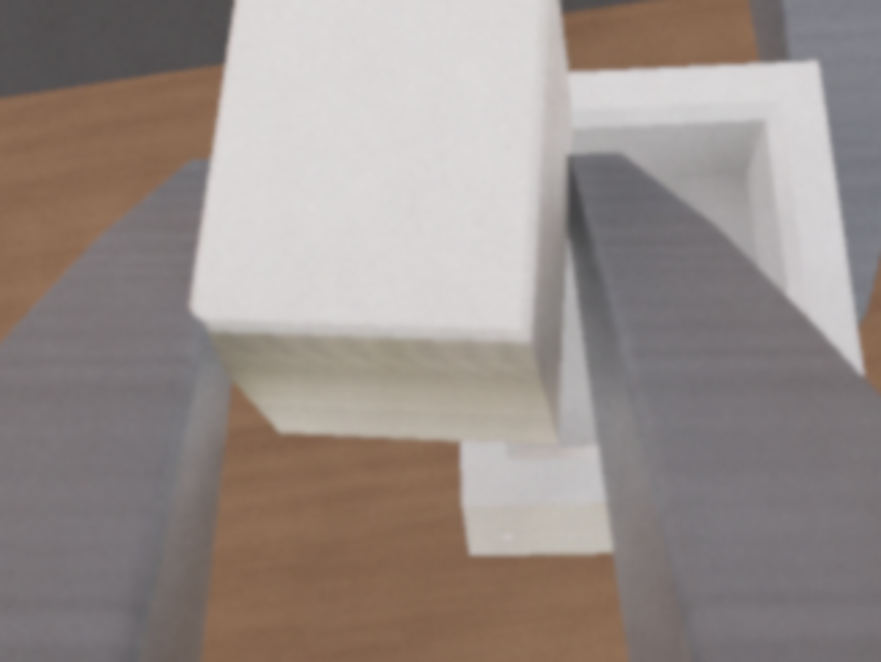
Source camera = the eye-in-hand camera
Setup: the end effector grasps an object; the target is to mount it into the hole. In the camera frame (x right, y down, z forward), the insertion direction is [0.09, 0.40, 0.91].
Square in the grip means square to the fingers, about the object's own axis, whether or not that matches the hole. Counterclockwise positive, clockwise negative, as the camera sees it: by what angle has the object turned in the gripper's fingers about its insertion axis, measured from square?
-6°
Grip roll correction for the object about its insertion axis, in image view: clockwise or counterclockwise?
counterclockwise
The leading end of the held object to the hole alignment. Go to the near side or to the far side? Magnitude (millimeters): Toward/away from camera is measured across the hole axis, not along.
Far side, 6.9 mm
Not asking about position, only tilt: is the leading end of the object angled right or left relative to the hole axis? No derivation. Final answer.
Right
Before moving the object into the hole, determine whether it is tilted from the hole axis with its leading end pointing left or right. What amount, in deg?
Right, 5°
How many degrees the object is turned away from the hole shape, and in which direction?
6° clockwise
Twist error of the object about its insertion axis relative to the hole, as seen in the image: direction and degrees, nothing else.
clockwise 6°
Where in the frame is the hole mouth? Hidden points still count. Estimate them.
[649, 272]
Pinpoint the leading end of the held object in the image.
[431, 271]
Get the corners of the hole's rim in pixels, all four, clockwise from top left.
[505, 124], [768, 113], [810, 437], [520, 445]
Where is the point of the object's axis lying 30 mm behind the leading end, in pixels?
[376, 134]
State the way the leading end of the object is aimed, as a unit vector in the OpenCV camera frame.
[0.18, 0.41, 0.90]
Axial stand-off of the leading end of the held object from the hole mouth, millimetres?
14.8 mm
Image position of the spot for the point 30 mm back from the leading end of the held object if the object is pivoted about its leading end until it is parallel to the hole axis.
[412, 135]
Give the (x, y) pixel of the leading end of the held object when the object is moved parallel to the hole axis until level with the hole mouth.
[438, 320]
